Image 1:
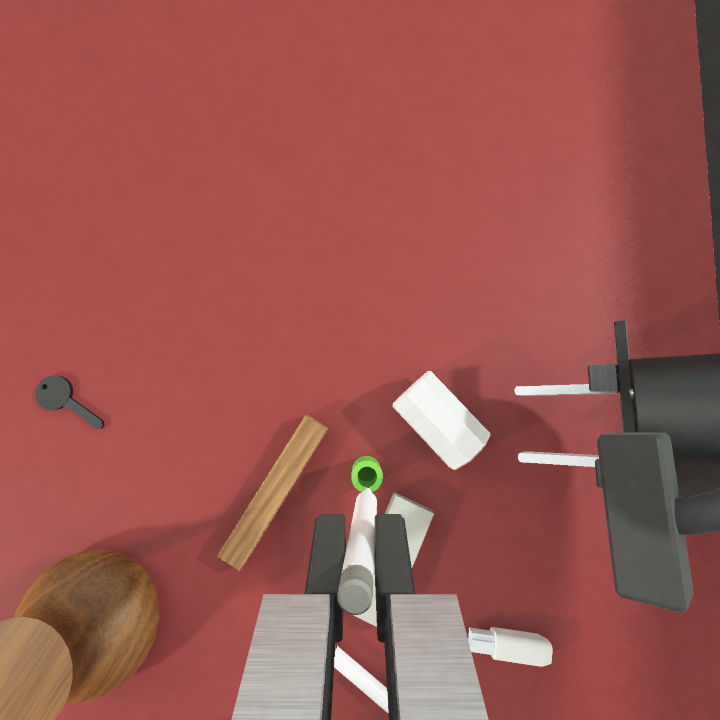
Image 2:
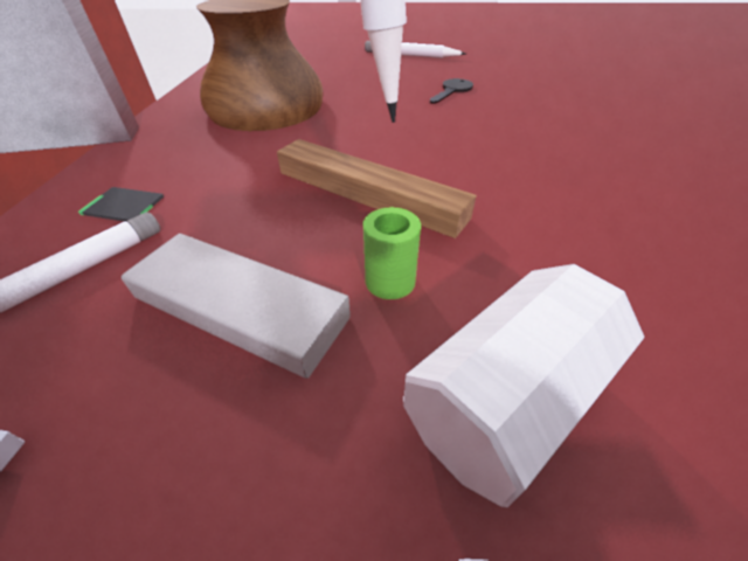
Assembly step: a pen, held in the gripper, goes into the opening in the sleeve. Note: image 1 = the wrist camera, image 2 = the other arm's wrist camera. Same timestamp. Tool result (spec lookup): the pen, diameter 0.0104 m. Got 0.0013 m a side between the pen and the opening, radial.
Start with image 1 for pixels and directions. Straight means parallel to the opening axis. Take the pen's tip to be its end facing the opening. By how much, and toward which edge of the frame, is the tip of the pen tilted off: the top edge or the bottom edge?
7° toward the top edge
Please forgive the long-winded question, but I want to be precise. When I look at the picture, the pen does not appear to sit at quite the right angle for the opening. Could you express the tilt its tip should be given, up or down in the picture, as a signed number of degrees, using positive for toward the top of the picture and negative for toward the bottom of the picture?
-7°
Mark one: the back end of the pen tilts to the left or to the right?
left
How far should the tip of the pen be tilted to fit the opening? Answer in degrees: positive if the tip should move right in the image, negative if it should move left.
-3°
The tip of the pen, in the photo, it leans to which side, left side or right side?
right
